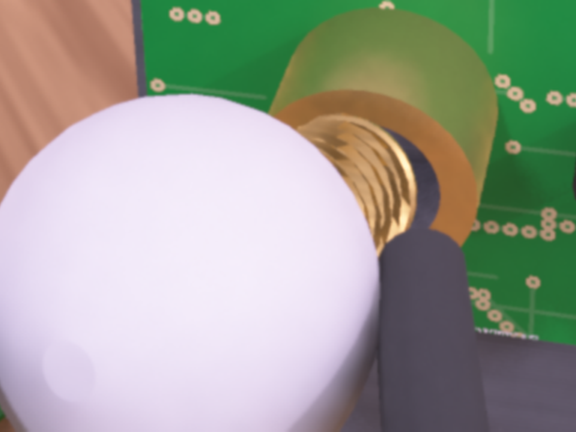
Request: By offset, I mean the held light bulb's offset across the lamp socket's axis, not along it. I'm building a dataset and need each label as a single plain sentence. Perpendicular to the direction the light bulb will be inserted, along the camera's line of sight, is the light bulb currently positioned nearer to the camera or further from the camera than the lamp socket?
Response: It is positioned nearer to the camera.
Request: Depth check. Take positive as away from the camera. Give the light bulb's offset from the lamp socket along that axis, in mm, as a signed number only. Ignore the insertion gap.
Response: -4.1
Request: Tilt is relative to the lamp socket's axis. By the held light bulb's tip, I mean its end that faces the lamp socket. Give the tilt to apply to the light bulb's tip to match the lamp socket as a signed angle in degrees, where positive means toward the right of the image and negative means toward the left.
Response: -18°
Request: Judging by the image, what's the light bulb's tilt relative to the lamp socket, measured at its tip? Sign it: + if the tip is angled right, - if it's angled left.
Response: 18°
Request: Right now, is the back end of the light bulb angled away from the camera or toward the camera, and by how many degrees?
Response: Toward the camera, 14 degrees
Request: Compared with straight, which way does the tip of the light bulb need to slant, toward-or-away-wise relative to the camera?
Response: Toward the camera
